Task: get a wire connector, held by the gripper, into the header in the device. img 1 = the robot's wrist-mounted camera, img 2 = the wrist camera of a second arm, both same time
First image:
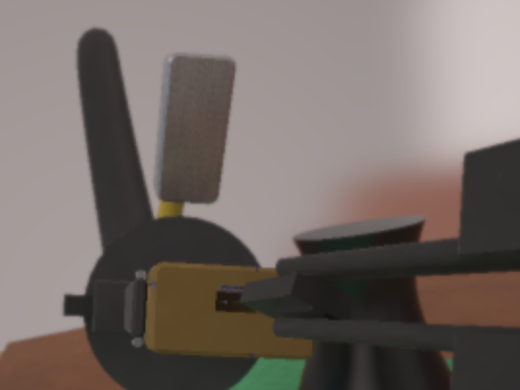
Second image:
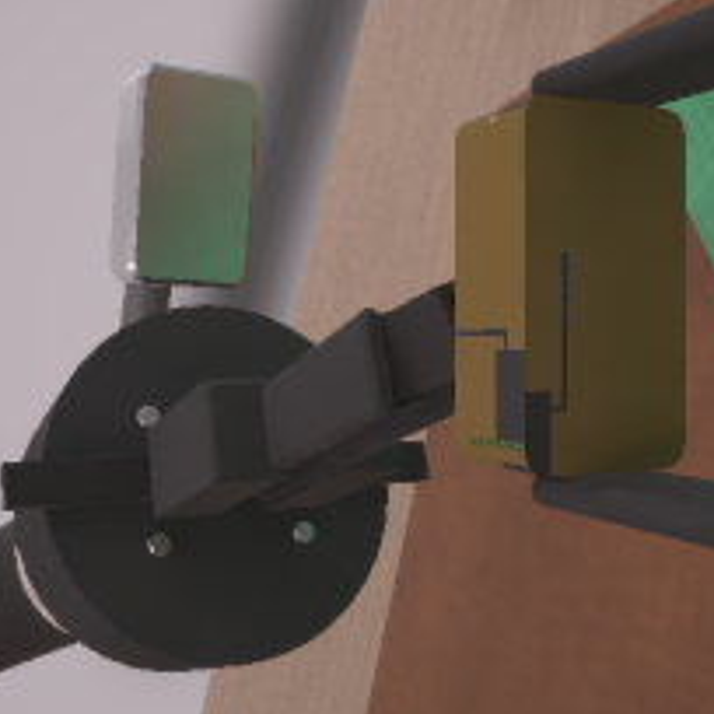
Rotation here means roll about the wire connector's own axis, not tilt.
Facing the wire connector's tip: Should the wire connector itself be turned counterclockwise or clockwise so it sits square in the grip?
Clockwise
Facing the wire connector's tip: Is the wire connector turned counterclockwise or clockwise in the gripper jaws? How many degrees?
Counterclockwise, 19.8 deg
